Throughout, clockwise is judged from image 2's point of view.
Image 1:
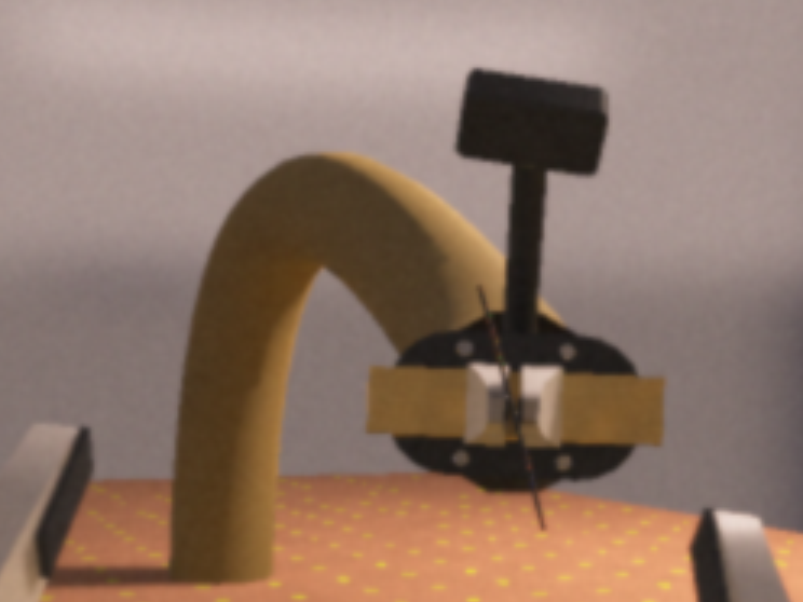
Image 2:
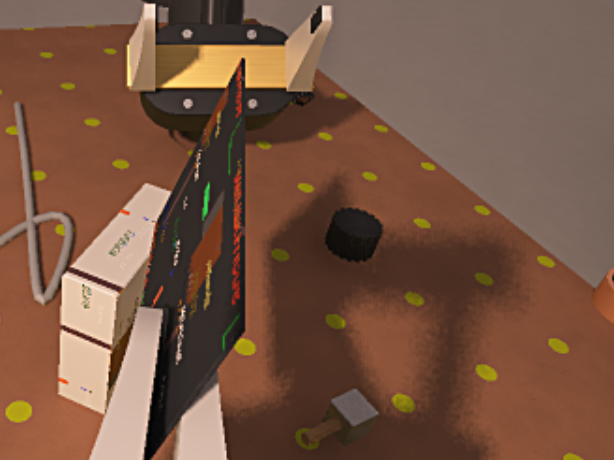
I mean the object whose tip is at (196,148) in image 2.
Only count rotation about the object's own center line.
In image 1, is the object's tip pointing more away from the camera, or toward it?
Toward
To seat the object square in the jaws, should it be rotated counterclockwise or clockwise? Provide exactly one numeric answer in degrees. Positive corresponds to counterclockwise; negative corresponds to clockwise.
17
